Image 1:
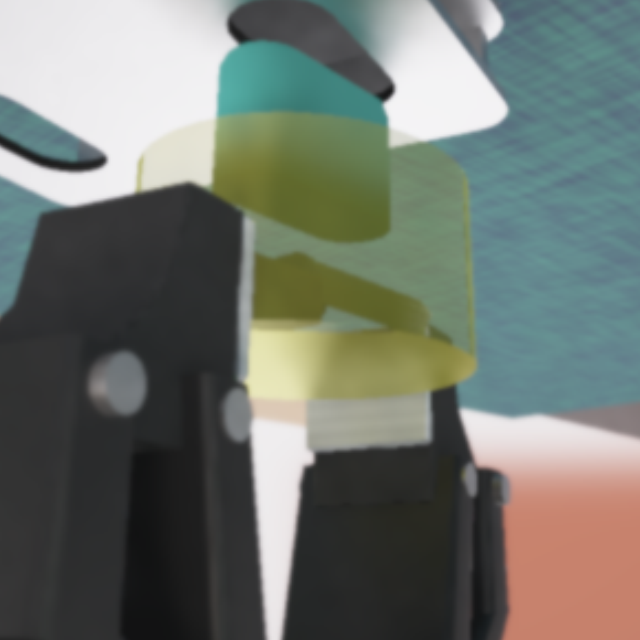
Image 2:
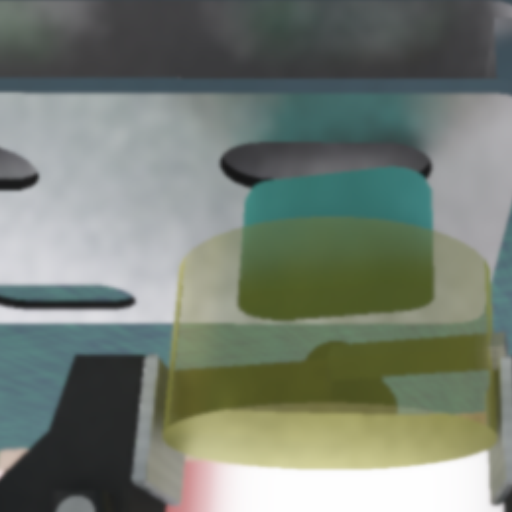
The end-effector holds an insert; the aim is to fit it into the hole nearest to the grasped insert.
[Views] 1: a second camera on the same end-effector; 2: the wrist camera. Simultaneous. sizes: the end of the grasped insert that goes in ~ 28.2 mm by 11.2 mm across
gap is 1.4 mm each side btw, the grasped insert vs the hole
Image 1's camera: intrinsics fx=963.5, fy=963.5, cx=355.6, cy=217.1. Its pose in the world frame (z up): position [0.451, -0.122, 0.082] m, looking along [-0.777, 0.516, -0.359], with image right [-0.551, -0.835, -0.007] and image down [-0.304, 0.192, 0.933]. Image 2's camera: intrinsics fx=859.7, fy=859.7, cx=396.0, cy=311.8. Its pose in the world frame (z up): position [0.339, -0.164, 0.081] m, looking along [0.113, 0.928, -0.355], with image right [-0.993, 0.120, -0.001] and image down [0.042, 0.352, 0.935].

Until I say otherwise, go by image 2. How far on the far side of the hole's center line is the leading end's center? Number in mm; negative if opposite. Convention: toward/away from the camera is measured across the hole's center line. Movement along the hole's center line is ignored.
1.9
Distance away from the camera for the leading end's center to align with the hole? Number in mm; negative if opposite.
-1.9
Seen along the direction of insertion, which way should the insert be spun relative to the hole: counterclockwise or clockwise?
It should be spun clockwise.
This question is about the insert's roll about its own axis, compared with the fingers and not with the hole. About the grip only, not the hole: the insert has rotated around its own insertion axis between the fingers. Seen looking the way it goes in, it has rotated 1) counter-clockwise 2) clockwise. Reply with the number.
1
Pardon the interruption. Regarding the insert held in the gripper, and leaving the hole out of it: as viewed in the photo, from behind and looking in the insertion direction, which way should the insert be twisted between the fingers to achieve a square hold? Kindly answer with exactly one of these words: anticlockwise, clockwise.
clockwise
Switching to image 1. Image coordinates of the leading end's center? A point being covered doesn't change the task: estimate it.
(308, 87)
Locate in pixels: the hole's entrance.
(316, 60)
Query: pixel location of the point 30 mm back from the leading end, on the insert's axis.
(303, 305)
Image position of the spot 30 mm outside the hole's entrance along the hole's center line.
(310, 278)
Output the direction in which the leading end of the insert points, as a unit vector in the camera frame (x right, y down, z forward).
[0.00, -0.93, 0.36]
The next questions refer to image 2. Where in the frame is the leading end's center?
(337, 191)
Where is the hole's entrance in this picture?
(326, 168)
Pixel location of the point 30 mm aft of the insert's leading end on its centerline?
(332, 387)
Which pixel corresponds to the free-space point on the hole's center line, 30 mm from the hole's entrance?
(319, 364)
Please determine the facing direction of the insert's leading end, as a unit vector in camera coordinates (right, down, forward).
[0.00, -0.93, 0.36]
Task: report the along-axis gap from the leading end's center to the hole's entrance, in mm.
2.8 mm
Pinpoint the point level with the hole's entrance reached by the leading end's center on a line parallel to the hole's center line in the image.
(338, 175)
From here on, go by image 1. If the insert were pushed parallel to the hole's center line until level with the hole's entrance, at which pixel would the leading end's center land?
(308, 69)
